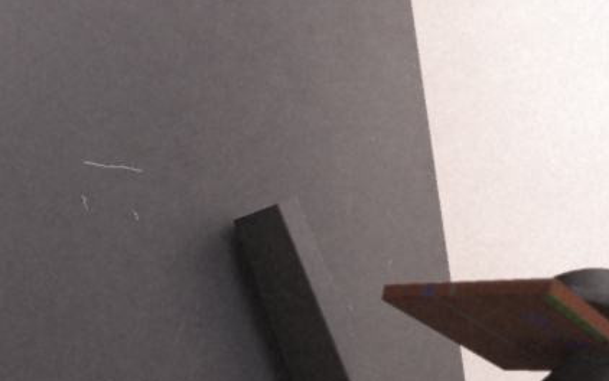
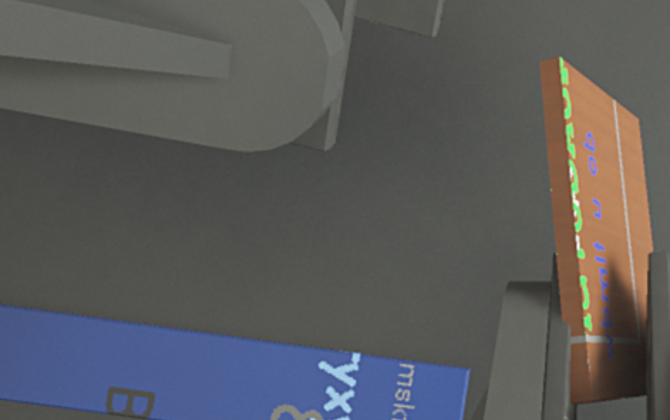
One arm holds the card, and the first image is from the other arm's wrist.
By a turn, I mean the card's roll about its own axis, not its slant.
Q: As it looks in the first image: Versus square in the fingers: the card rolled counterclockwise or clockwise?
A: clockwise

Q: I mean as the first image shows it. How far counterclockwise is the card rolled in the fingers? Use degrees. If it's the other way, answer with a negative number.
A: -19

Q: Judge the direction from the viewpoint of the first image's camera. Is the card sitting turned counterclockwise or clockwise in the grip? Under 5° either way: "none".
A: clockwise
